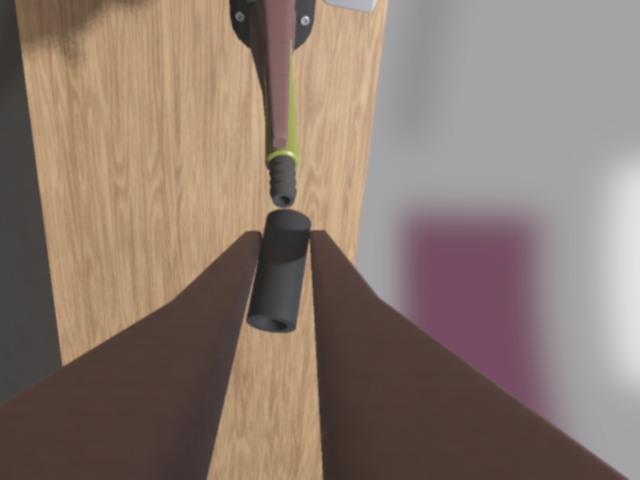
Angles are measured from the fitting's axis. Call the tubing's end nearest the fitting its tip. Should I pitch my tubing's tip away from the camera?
Yes.
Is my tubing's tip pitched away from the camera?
No.
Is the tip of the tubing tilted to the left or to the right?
The tip is tilted to the right.
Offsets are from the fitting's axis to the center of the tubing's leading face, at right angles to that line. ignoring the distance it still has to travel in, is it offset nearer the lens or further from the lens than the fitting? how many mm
further from the lens, 1 mm
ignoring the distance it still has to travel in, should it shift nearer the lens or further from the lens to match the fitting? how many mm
nearer the lens, 1 mm
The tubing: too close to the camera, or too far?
Too far
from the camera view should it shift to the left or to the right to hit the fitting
to the left
